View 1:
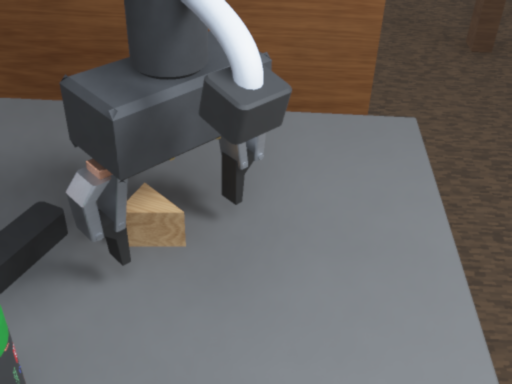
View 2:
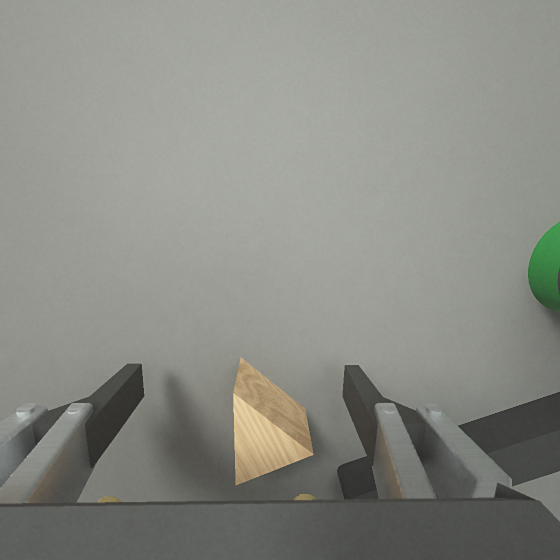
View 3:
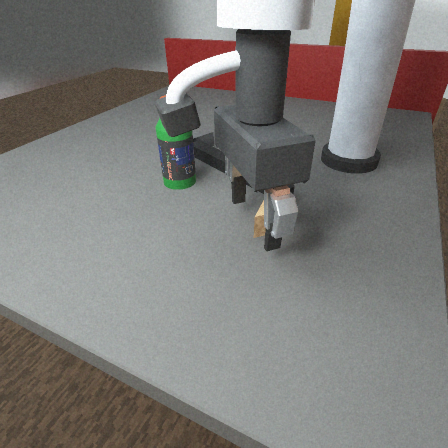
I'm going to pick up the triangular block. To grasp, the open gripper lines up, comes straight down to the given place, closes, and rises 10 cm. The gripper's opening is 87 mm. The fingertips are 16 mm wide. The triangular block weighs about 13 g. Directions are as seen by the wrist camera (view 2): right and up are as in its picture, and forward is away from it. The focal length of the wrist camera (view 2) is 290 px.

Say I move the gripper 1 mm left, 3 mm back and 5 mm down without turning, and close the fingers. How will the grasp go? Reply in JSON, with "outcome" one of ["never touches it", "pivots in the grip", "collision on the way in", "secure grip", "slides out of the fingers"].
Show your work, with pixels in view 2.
Open fingertips: [138, 393] and [343, 394]
Their height above the table: 23 mm
Way in: clear.
The fingers overlap it by 7 mm from their tips.
Width at the pads: 13 mm
Once gripped, the pads press on it about 25° from head-on.
Weight: about 13 g
Center of mass: [262, 420], 18 mm horizontally from the middle of where it's gripped
The pads can hold that.
Answer: {"outcome": "secure grip"}
